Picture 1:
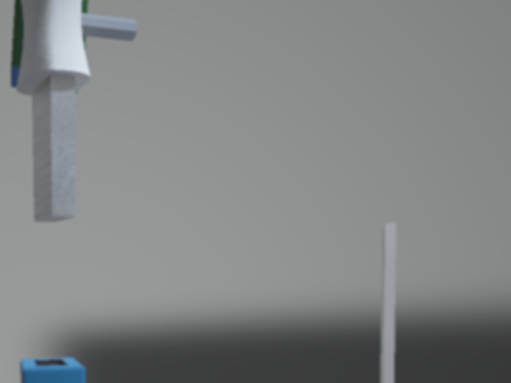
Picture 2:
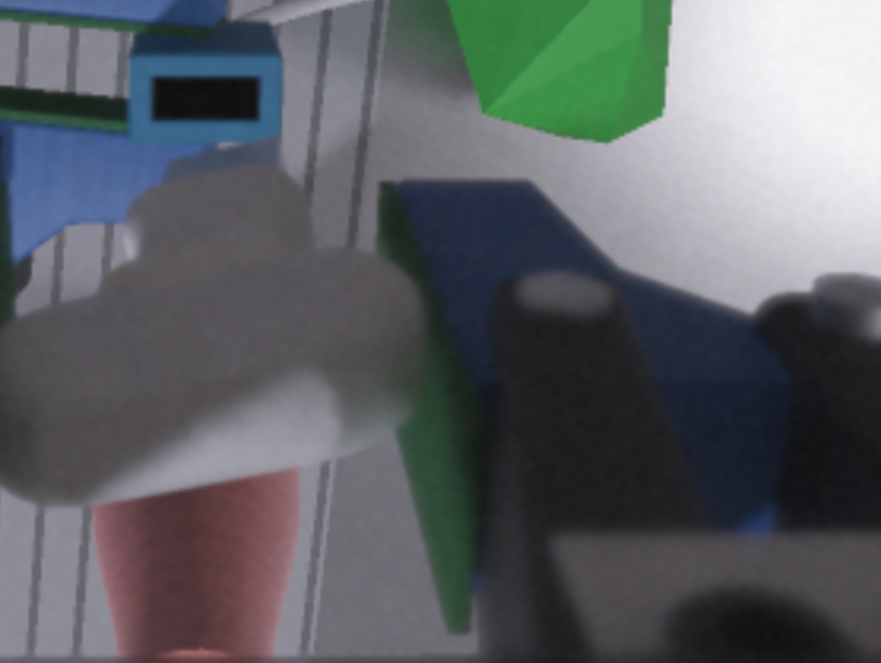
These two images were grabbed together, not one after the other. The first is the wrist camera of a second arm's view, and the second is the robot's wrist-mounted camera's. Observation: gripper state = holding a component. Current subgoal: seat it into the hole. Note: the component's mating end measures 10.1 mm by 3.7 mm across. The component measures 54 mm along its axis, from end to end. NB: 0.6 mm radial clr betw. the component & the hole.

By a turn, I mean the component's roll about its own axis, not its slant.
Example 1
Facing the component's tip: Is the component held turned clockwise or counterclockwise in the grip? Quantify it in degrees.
Clockwise, 13.5°
